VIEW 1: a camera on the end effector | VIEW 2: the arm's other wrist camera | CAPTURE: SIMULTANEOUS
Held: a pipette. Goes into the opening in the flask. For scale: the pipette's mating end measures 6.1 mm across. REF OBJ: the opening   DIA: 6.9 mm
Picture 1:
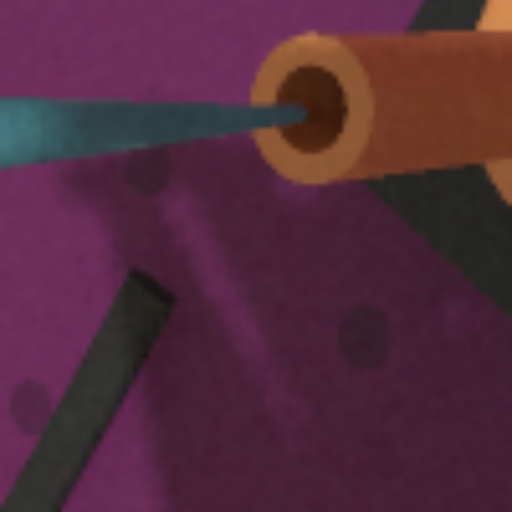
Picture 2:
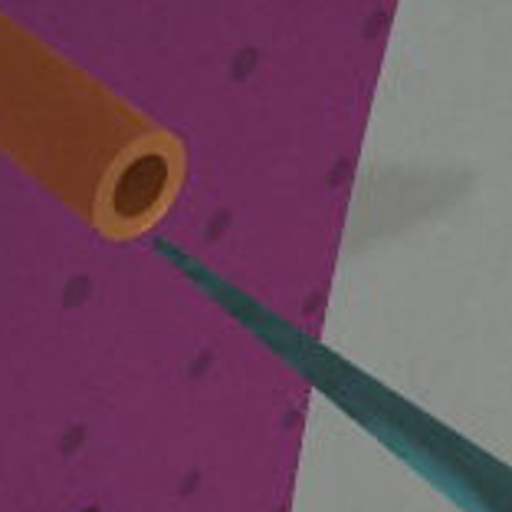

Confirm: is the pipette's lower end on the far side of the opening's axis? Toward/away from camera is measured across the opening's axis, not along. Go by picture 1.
no

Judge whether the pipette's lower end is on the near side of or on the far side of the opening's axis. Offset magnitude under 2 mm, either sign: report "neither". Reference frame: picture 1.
near side
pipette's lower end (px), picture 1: (300, 113)
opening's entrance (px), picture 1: (310, 109)
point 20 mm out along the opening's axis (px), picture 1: (156, 119)
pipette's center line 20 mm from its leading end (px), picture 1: (137, 124)
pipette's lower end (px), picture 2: (157, 241)
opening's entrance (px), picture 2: (140, 186)
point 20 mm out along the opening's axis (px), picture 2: (277, 289)
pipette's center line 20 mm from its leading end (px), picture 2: (301, 352)
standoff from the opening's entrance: 6.4 mm
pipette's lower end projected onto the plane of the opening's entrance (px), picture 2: (116, 209)
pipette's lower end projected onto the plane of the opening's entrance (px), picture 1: (345, 110)

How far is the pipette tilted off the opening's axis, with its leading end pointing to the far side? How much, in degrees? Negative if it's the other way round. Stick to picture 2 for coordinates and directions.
0
